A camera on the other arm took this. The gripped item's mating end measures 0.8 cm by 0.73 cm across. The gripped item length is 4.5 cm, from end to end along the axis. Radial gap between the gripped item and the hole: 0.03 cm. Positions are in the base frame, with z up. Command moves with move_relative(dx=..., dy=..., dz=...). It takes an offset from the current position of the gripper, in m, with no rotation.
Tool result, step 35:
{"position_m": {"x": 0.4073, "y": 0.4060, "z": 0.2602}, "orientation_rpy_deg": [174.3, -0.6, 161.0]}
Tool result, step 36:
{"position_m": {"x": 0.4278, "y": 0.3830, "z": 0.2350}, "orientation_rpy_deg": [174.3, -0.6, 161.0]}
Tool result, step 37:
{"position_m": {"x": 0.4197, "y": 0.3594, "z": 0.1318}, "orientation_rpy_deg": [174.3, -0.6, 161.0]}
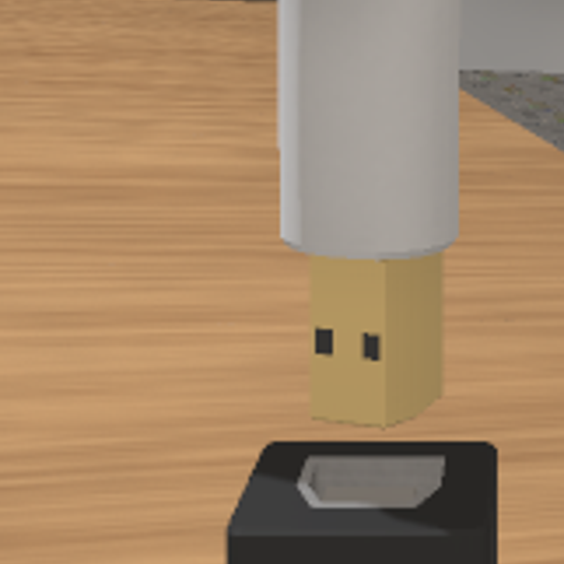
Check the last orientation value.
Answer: [174.3, -0.6, 161.0]
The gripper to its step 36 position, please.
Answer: move_relative(dx=0.0081, dy=0.0236, dz=0.1032)
